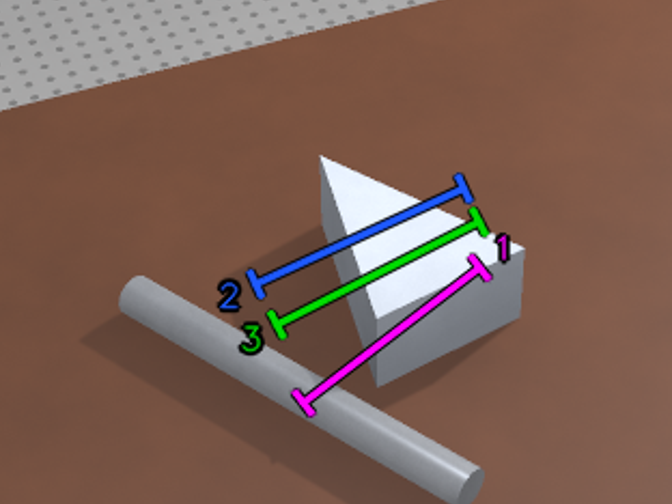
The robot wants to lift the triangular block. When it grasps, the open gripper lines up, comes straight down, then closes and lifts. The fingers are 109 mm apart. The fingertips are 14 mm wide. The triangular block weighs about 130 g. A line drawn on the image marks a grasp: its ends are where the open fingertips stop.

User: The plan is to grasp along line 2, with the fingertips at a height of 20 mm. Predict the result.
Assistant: It's held firmly, and lifts cleanly.
